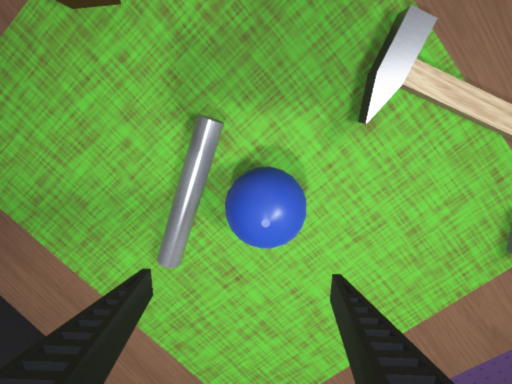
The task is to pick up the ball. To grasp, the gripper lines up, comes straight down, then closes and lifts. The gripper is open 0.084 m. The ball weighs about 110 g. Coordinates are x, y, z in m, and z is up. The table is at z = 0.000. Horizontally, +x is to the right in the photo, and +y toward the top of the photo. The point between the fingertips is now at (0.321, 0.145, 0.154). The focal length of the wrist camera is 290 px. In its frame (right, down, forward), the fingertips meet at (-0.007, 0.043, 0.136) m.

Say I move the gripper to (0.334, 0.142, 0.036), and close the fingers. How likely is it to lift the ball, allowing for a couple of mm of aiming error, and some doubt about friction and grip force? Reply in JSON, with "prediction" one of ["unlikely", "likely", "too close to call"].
{"prediction": "likely"}

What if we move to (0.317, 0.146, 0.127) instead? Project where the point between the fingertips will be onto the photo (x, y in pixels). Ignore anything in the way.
(236, 253)

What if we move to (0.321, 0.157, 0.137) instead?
(243, 244)
